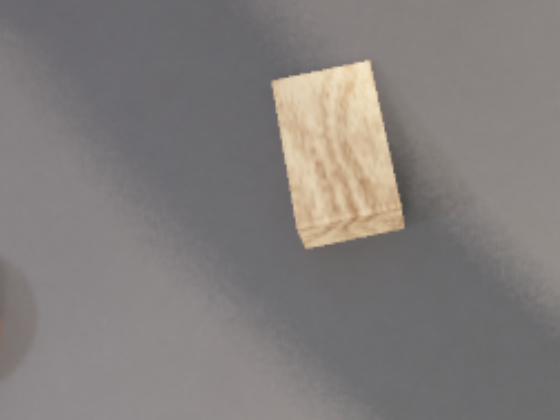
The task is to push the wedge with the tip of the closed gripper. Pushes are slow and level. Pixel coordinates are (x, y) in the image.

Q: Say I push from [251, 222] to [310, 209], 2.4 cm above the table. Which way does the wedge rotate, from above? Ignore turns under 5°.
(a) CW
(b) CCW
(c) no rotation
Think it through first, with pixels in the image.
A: In the image, it goes mostly right.
The center of mass is at [340, 169]. Projected to the push's height, it's at [337, 159].
The push's line passes below the center of mass.
Pushing right, below the center of mass, turns it counterclockwise.
Answer: b
